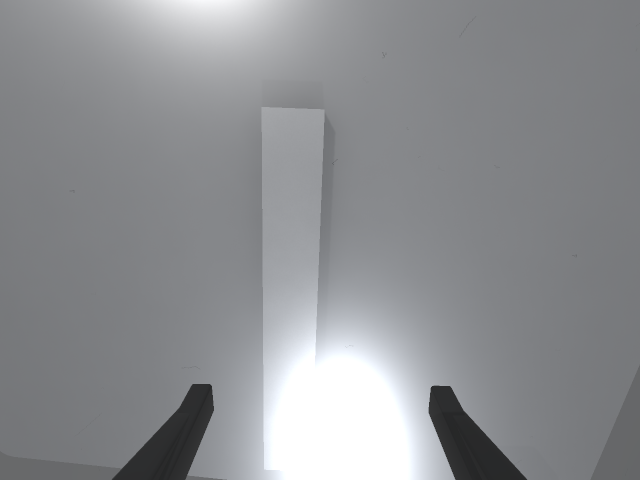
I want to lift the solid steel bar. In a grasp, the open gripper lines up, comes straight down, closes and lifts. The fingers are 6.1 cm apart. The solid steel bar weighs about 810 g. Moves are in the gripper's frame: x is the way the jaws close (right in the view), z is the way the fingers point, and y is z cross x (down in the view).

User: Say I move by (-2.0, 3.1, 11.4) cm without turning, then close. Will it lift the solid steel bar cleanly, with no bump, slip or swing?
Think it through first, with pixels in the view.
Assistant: Open fingertips: (241, 311) and (338, 312)
Their height above the table: 0.8 cm
Way in: clear.
The fingers overlap it by 0.6 cm from their tips.
Width at the pads: 3.2 cm
Once gripped, the pads press on it head-on.
Weight: about 810 g
Center of mass: (290, 311), 0.1 cm horizontally from the middle of where it's gripped
The pads can hold that.
Answer: Yes.

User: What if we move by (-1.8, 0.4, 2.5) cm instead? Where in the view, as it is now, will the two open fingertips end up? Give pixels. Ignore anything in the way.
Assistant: (183, 357) and (355, 358)

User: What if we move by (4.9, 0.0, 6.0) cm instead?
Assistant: (362, 304) and (497, 305)

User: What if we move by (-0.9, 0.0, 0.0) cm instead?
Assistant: (183, 396) and (398, 398)

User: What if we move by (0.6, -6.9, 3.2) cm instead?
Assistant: (245, 145) and (435, 146)

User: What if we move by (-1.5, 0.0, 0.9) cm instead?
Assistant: (174, 375) and (371, 376)

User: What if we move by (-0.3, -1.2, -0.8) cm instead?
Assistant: (189, 380) and (431, 382)
